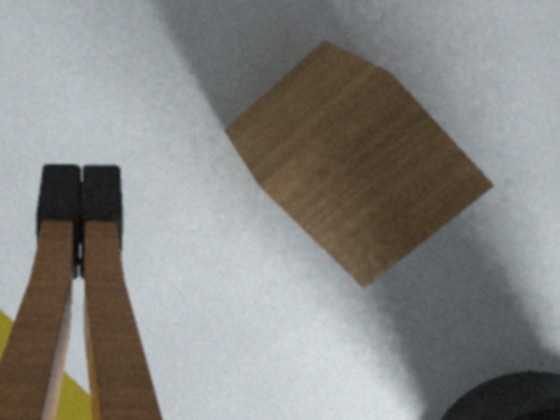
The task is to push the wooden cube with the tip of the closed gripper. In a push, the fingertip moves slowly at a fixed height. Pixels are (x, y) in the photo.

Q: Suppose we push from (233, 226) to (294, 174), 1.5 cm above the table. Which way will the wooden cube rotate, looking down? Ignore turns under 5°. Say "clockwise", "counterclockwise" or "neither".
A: neither
